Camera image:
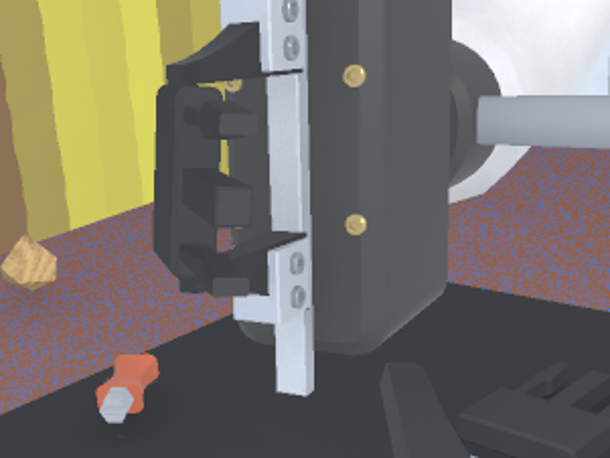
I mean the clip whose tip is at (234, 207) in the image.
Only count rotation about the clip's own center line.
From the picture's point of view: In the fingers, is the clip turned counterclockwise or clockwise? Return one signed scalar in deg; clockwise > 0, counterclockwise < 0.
5

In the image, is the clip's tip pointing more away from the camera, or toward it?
Toward
